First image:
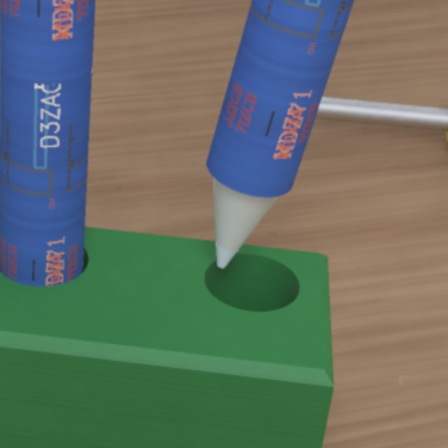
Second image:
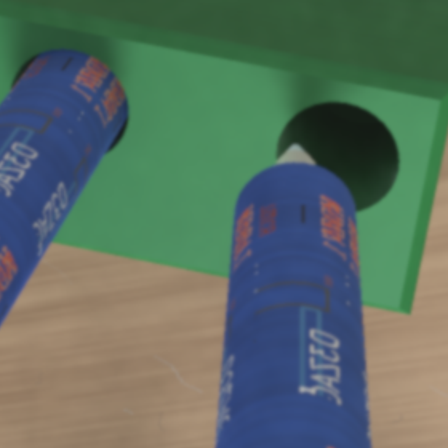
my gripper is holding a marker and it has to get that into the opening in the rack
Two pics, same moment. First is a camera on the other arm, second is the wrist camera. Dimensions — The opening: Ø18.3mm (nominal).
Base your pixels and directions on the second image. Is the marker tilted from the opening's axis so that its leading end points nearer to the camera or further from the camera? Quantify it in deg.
Further, 3°

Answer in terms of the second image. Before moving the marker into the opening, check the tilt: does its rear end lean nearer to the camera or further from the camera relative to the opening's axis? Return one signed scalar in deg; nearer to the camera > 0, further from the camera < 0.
3

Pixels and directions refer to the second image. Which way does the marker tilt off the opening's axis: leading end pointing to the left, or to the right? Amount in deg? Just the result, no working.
Left, 8°

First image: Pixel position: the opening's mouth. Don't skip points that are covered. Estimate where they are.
(251, 281)

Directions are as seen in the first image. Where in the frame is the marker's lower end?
(221, 265)

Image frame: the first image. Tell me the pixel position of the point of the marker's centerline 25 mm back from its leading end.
(255, 153)

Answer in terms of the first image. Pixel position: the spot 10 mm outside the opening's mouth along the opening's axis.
(258, 238)

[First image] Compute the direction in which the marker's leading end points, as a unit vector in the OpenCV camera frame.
[-0.20, 0.83, 0.52]

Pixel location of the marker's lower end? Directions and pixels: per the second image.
(295, 149)

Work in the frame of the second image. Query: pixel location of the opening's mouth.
(337, 158)

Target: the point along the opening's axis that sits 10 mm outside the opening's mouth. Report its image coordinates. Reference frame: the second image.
(328, 189)

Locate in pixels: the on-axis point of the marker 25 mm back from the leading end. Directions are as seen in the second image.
(294, 231)

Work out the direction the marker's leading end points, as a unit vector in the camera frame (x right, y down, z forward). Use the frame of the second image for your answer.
[0.00, -0.43, 0.90]

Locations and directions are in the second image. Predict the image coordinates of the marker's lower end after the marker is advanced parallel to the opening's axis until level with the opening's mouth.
(297, 143)

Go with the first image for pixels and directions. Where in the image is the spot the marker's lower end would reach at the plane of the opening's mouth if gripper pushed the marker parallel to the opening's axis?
(220, 274)
